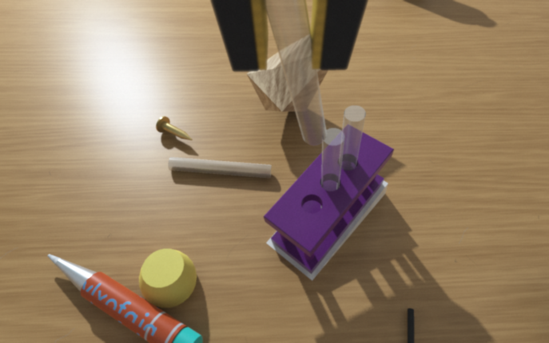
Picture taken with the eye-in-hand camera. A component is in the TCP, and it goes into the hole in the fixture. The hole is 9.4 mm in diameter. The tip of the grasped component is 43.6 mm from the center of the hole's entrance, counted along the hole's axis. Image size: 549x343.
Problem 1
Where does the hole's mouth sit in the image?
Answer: (311, 203)
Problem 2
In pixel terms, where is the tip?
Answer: (314, 135)
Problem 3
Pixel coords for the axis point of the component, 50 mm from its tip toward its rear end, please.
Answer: (287, 11)
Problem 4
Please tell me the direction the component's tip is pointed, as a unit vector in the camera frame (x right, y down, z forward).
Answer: [0.22, 0.41, 0.88]
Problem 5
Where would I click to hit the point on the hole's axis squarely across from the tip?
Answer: (310, 146)
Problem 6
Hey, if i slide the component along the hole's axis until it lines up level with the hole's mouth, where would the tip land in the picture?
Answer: (315, 194)
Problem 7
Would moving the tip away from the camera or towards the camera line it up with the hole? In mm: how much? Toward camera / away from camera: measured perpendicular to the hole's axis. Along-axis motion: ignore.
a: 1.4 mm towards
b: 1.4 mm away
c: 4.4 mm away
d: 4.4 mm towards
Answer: d
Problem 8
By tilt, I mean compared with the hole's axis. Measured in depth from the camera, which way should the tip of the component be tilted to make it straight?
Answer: Toward the camera
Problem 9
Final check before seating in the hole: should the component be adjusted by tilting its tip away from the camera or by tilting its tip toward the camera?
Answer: It should be adjusted by tilting its tip 6° toward the camera.
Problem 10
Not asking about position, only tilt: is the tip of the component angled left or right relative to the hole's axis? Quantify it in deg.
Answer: right, 6°
